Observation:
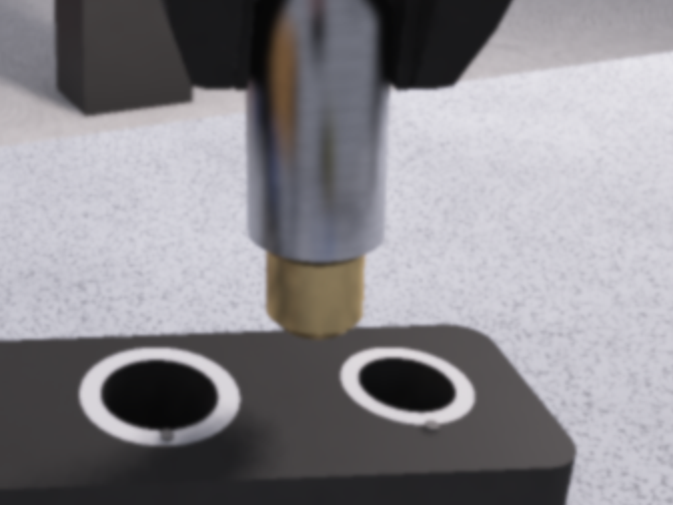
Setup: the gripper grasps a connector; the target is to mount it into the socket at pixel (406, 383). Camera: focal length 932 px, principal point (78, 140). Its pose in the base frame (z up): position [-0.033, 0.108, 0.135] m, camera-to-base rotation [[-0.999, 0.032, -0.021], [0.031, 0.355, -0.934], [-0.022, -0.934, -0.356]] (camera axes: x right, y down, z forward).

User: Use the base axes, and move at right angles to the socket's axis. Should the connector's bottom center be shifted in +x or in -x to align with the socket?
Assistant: -x
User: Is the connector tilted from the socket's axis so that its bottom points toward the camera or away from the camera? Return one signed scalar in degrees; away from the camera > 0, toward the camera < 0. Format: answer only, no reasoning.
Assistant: -2
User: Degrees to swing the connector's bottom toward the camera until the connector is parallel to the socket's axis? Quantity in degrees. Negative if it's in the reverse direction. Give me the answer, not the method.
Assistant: -2
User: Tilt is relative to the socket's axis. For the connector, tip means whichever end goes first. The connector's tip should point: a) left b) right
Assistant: a
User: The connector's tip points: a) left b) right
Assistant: b
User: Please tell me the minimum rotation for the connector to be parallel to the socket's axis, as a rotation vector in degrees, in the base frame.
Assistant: [-3, -3, 0]
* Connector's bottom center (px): (313, 322)
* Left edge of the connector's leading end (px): (280, 319)
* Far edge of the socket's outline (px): (406, 358)
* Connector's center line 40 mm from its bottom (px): (316, 46)
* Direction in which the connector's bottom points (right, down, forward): [0.07, 0.95, 0.31]
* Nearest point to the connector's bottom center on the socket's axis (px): (413, 322)
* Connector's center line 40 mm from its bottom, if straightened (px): (335, 49)
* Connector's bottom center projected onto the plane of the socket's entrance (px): (308, 383)
